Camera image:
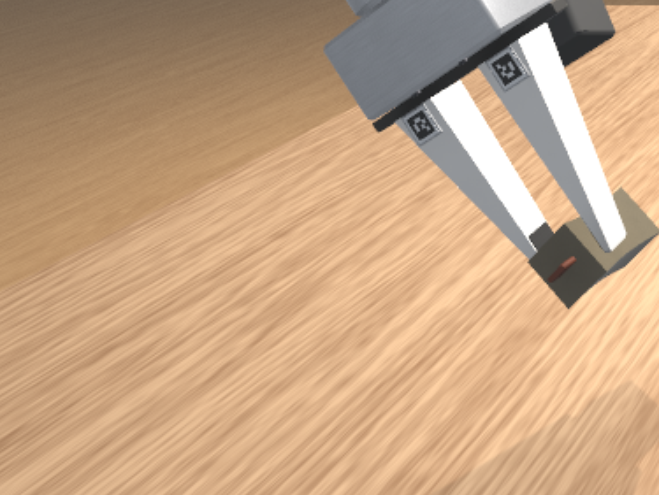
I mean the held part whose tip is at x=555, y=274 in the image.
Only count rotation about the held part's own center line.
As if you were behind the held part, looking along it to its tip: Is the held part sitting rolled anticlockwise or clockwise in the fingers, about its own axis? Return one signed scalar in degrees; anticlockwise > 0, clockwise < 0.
-15
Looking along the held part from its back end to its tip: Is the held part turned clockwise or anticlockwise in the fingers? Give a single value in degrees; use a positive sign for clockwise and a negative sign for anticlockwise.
15
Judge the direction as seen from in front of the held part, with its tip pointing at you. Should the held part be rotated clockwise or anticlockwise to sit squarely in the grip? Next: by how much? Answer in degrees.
15° clockwise
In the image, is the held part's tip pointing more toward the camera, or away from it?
Toward
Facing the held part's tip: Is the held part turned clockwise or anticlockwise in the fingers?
Anticlockwise
